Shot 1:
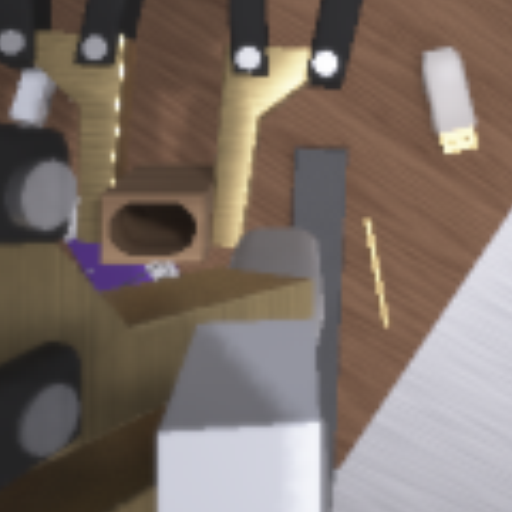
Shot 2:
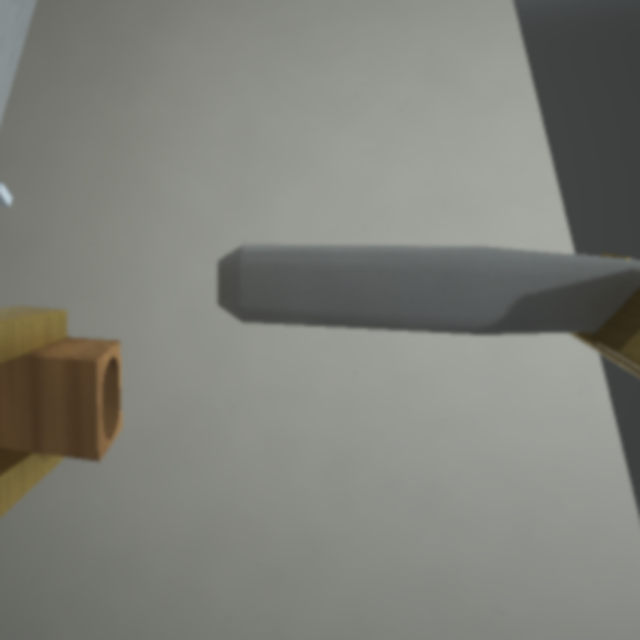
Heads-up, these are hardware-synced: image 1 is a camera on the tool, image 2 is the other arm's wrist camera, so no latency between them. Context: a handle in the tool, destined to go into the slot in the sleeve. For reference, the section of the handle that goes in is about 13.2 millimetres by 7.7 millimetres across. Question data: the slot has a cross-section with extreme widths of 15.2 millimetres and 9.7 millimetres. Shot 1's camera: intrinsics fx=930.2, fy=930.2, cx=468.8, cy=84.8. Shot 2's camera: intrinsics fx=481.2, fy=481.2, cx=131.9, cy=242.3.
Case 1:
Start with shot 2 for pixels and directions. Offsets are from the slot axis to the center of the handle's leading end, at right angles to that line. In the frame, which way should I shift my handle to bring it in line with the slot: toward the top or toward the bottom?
bottom
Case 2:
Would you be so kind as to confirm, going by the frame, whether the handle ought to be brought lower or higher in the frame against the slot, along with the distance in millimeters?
Lower, 21.2 mm
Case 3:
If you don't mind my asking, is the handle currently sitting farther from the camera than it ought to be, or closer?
closer
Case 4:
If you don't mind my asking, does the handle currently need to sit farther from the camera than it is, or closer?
farther
